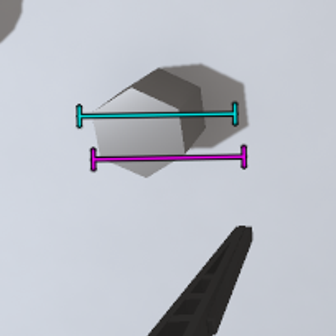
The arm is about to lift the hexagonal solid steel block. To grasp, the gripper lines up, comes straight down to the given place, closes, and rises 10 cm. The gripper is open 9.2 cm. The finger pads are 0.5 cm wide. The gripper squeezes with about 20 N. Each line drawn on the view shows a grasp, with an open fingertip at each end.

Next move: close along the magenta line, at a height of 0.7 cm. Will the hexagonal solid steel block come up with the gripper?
No.
